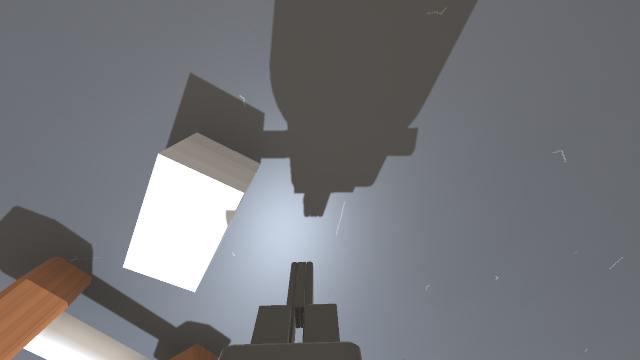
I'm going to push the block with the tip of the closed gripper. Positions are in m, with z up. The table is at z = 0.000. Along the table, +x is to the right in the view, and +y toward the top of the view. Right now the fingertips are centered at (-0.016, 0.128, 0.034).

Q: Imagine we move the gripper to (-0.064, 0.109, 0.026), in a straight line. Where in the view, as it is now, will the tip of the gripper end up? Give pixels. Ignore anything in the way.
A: (230, 284)

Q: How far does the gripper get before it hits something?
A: All the way
